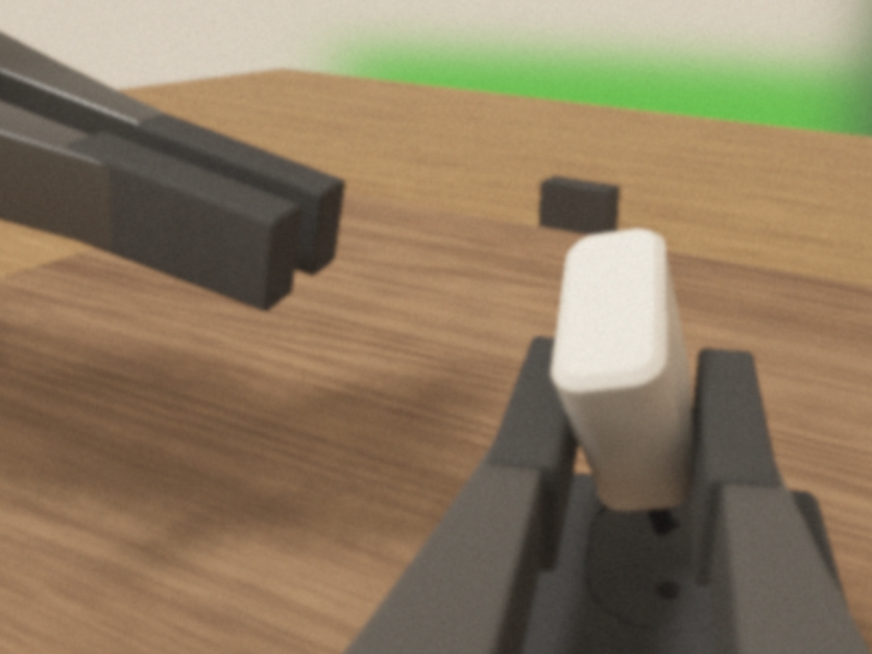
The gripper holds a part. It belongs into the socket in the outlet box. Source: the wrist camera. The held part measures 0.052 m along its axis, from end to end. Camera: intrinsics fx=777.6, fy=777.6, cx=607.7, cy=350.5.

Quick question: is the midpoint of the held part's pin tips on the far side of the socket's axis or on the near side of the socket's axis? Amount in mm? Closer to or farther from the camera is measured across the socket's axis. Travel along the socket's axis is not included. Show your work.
Tip at [663, 485], socket at [668, 554]
Gap along the axis ≈ 7.9 mm
Pushed straight in, it lands at [660, 517]
Its miss has a component of 36.4 px to the far side
Scale that way ≈ 3.26 px/mm
Offset = 36.4 / 3.26 = 11.2 mm
Answer: Far side, 11.2 mm

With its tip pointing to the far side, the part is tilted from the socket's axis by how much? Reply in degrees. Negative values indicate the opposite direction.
+21

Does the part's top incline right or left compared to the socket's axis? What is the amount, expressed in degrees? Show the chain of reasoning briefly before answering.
Tip at [663, 485]
50 mm back along its center line: [613, 307]
If it were straight, that would be at [685, 251]
The difference has a component of 62.2 px left
At about 6.03 px/mm, that's 62.2 / 6.03 = 10.3 mm
Its top leans asin(10.3 / 50) = 12° that way, so its tip points right
Answer: Left, 12°
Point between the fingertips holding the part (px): [638, 389]
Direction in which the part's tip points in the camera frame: [0.21, 0.68, 0.70]
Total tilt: 24°
